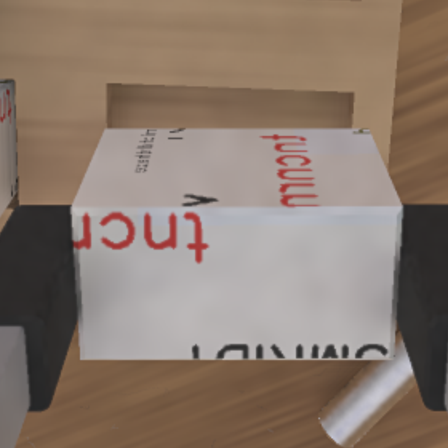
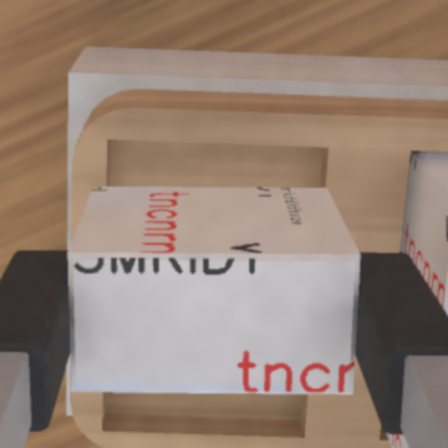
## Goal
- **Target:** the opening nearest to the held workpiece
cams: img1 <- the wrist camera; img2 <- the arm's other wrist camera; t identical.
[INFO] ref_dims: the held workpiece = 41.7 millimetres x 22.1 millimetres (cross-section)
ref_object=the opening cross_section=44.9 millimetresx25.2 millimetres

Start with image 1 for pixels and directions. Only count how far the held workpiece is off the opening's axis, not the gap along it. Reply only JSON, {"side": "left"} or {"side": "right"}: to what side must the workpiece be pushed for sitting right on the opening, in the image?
{"side": "left"}
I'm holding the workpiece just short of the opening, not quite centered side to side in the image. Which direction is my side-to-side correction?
Leftward.
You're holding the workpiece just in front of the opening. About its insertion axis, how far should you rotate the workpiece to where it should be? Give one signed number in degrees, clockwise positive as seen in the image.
+2°
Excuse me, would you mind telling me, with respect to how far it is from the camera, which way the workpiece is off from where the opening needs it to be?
Too near the camera
